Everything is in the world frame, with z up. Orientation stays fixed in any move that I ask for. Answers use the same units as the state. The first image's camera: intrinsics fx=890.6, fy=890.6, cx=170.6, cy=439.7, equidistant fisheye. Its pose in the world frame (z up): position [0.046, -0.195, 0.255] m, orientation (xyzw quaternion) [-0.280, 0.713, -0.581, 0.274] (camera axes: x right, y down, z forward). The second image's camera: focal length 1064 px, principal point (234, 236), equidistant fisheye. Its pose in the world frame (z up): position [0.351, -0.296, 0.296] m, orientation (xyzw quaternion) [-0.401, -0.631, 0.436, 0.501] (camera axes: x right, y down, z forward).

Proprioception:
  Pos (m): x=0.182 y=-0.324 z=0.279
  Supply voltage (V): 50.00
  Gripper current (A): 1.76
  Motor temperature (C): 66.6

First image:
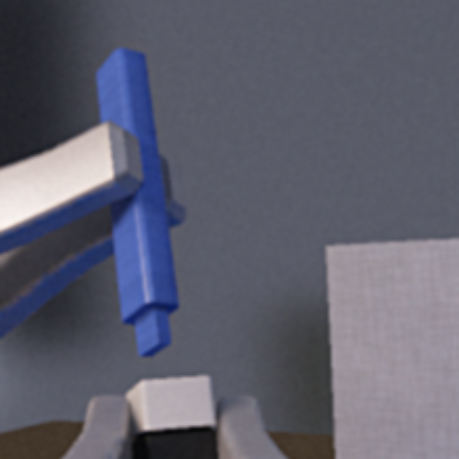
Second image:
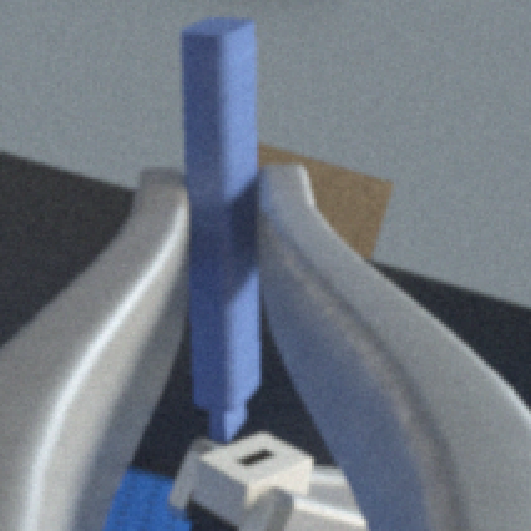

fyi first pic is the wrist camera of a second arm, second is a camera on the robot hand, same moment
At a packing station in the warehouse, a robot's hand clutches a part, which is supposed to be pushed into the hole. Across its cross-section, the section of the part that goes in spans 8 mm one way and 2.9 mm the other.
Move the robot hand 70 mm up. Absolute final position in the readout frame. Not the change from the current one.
x=0.182 y=-0.324 z=0.349
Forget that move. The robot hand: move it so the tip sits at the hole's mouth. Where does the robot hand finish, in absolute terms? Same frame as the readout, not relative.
x=0.174 y=-0.319 z=0.273
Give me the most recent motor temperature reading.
66.6 C
